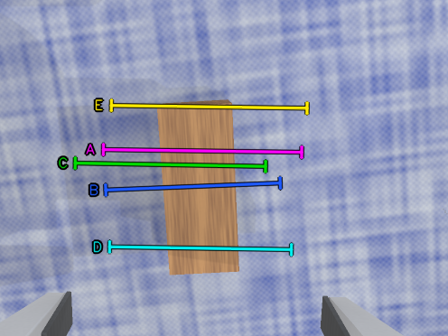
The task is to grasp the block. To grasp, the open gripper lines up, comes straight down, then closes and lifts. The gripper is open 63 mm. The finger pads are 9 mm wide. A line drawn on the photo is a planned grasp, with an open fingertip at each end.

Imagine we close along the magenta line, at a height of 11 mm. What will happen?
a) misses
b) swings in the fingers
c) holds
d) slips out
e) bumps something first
c
